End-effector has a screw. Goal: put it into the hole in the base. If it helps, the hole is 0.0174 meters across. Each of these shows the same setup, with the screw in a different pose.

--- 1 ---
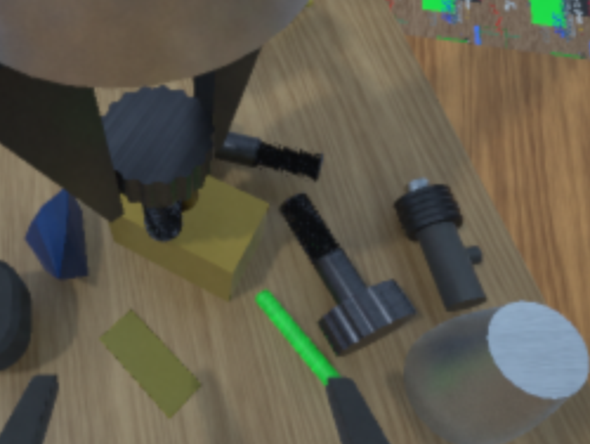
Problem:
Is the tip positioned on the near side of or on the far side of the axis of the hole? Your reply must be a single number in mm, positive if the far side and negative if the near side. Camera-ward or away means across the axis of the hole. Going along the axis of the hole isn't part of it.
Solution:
-17.6

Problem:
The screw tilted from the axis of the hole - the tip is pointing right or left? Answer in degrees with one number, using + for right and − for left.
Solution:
-1

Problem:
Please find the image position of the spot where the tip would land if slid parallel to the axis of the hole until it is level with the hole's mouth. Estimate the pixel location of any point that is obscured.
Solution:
[164, 232]

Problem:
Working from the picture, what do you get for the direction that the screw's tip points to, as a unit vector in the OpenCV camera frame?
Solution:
[0.03, 0.52, 0.85]

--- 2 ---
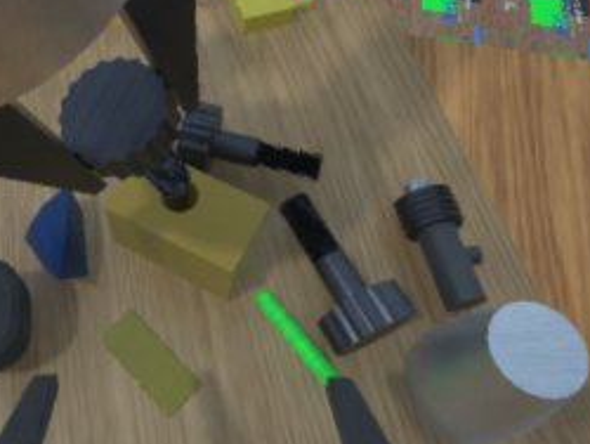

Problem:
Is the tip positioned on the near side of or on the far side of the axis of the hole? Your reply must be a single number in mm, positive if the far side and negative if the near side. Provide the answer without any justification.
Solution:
-0.1

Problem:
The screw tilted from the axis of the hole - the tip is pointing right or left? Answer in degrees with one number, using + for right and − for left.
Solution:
+15

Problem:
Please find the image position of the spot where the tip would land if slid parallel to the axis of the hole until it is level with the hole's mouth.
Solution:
[174, 195]

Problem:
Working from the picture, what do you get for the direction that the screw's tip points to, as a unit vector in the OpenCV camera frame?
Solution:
[0.29, 0.36, 0.89]

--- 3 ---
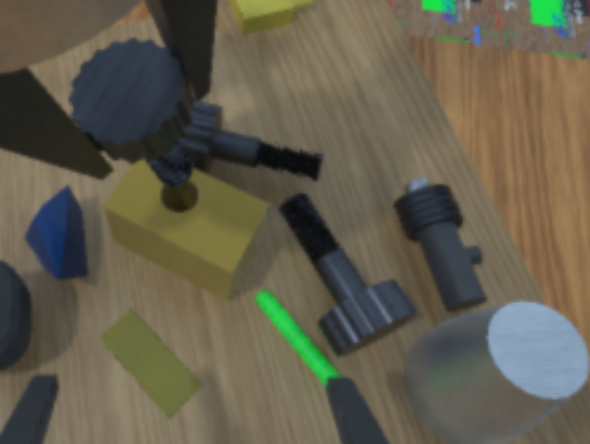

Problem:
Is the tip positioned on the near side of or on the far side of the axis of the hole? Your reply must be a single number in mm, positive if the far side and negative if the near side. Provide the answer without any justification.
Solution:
+1.9

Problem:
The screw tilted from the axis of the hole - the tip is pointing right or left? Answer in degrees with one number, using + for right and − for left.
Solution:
+11

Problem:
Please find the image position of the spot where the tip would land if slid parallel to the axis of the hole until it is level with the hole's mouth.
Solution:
[176, 191]

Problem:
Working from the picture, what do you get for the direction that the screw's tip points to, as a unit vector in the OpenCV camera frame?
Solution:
[0.23, 0.39, 0.89]

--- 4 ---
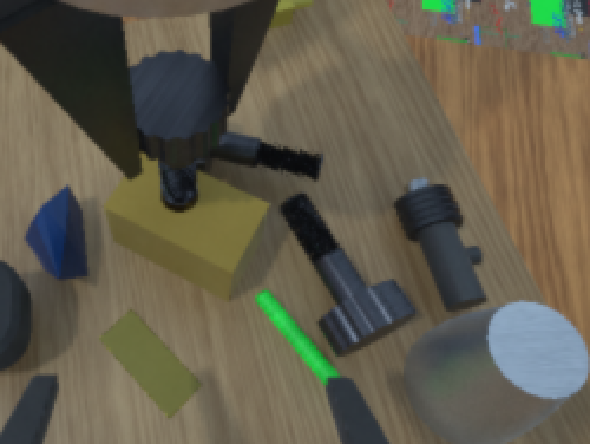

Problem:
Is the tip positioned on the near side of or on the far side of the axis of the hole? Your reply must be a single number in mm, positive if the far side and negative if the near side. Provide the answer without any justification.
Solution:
0.0

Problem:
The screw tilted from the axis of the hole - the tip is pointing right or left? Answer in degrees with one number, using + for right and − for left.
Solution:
0

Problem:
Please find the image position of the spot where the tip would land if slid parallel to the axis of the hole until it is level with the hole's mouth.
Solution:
[179, 194]

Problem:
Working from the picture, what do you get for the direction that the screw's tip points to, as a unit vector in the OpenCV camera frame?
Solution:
[0.04, 0.51, 0.86]

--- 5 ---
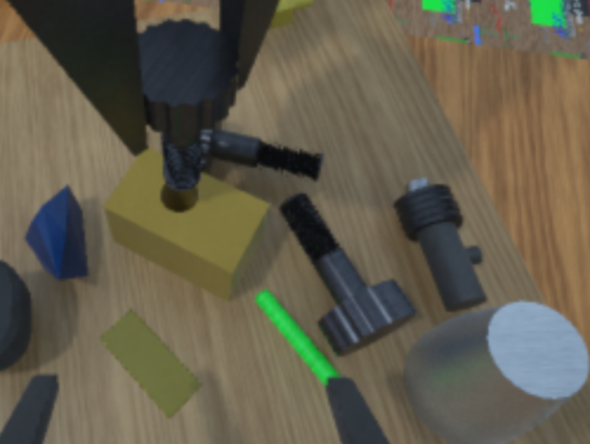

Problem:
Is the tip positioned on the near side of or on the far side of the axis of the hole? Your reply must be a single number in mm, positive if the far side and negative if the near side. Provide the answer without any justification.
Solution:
-0.8

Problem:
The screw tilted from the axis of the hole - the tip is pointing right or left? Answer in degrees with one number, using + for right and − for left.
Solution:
-1

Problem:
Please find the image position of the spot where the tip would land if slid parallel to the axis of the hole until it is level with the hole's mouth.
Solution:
[183, 196]

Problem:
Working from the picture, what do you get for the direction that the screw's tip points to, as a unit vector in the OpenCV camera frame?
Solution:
[0.02, 0.56, 0.83]

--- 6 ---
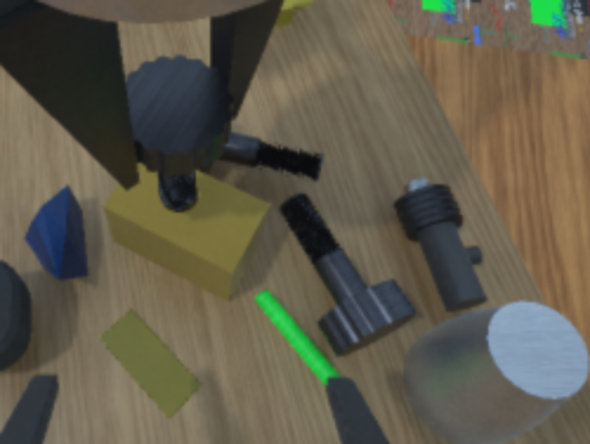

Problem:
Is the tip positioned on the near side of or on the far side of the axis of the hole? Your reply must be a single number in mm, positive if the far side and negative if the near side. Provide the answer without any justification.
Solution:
-4.8

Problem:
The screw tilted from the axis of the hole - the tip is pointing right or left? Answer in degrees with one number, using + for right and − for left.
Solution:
-1

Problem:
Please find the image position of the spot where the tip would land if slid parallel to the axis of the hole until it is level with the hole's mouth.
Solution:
[178, 204]

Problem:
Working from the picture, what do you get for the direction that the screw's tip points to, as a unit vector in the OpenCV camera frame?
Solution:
[0.02, 0.47, 0.88]

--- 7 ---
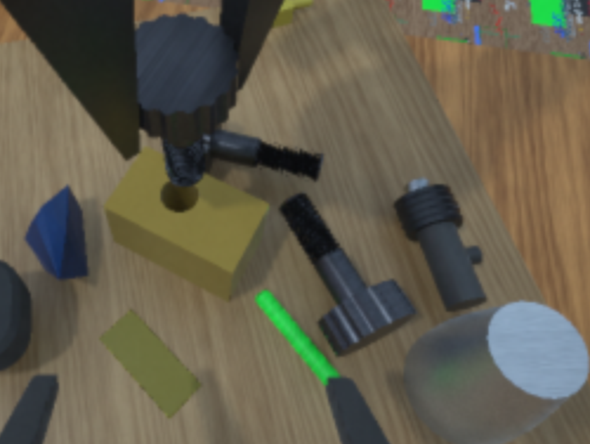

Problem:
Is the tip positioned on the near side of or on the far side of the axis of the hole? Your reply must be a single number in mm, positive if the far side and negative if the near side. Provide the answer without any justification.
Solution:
-3.8

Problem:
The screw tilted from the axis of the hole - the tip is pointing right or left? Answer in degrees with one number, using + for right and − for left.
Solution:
+1

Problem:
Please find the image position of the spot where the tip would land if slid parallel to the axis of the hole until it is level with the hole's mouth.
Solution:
[186, 202]

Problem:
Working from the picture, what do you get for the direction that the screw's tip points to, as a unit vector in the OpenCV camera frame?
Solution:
[0.06, 0.49, 0.87]

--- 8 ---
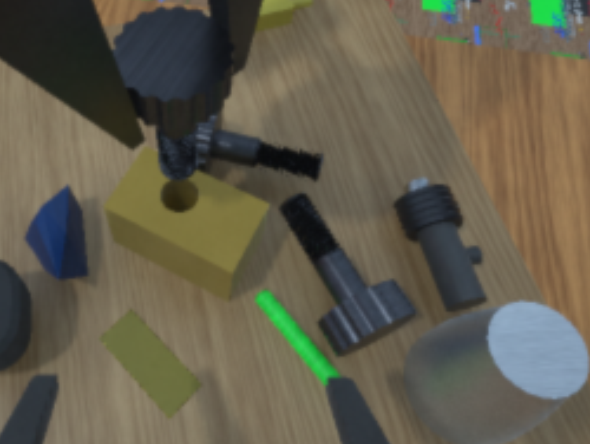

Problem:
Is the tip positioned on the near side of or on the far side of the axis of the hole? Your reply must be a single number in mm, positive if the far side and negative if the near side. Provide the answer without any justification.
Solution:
0.0

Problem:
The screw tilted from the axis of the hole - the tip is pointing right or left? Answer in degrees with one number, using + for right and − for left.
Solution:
0

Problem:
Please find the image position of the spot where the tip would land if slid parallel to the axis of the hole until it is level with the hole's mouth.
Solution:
[180, 194]

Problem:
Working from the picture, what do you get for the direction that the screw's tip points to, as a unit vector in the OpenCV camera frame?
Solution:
[0.03, 0.51, 0.86]
